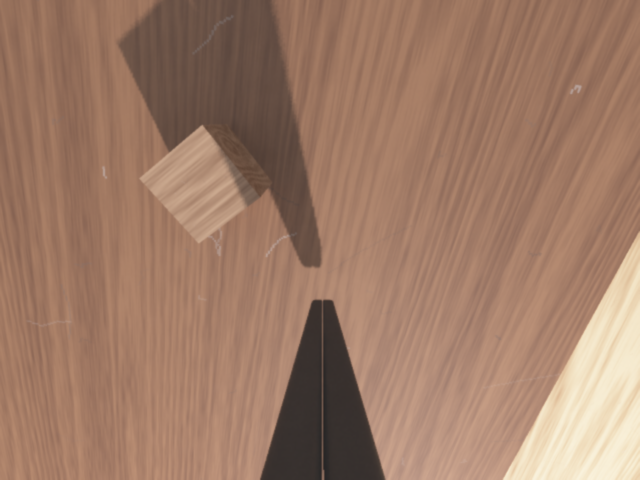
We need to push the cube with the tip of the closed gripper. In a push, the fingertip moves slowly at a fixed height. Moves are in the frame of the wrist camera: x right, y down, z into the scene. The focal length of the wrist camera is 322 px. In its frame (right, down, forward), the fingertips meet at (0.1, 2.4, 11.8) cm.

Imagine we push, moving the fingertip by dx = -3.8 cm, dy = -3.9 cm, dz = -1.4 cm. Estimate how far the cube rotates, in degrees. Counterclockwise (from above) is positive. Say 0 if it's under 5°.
-37

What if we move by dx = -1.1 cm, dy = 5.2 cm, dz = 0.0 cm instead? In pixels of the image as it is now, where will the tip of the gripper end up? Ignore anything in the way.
(292, 448)

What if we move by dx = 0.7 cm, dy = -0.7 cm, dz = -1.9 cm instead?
(344, 295)

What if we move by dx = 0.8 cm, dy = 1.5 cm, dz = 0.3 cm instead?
(342, 343)

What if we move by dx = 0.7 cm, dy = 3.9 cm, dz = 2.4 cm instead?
(338, 383)
